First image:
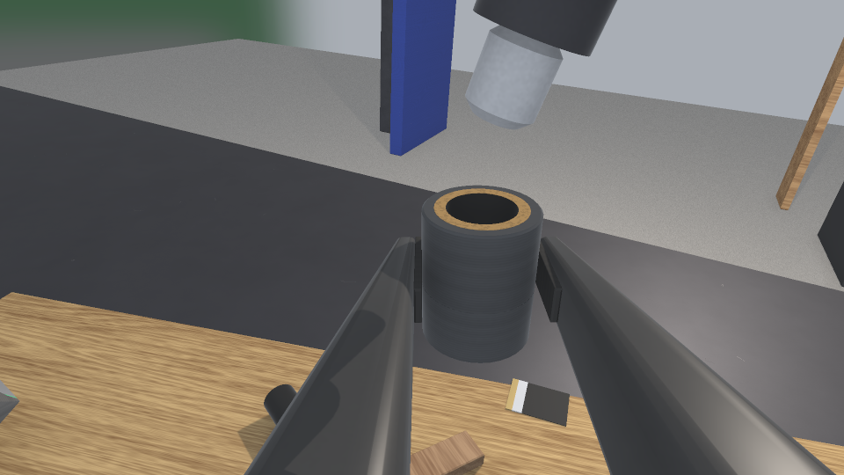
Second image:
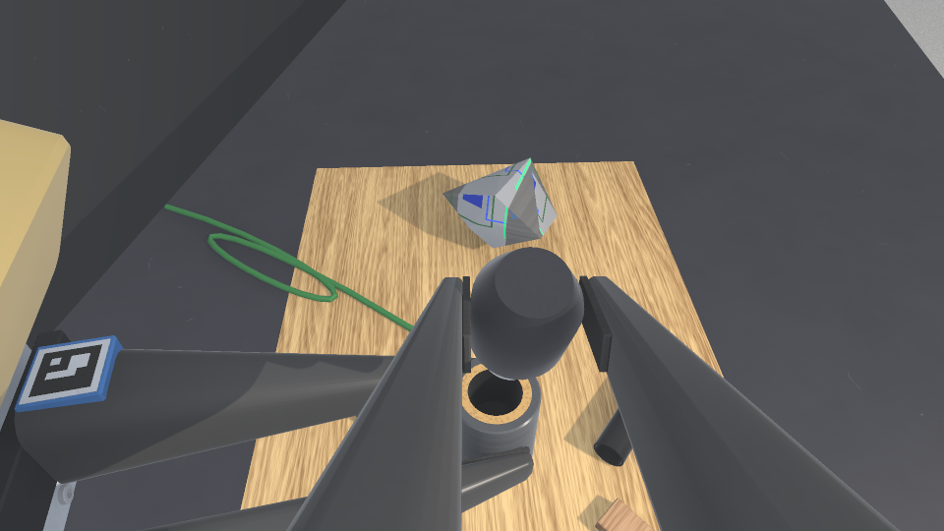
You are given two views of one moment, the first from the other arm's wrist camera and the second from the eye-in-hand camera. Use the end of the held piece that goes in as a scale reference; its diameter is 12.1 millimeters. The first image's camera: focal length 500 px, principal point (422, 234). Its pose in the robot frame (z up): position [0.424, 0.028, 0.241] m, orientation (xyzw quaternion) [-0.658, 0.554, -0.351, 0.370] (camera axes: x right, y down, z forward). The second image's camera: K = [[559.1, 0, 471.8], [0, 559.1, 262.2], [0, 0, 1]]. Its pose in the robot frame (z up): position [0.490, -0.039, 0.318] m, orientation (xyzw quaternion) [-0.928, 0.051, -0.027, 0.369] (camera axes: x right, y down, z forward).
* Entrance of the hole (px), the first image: (481, 207)
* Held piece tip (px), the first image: (495, 118)
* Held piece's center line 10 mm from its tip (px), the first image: (520, 58)
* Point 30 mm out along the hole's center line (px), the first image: (492, 23)
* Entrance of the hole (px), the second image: (495, 391)
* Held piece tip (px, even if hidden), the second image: (509, 354)
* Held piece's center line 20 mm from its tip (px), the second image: (521, 318)
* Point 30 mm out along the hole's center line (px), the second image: (499, 303)
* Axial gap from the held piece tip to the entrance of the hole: 15.4 mm
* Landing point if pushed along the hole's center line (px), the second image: (505, 395)
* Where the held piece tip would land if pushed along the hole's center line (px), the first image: (489, 202)
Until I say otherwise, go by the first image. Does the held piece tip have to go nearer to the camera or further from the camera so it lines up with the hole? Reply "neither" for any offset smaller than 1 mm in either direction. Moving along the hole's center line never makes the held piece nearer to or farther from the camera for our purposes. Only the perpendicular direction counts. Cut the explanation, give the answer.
Nearer
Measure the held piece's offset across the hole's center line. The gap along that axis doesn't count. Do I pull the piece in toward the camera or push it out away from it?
Pull it in toward the camera, 2.3 mm.
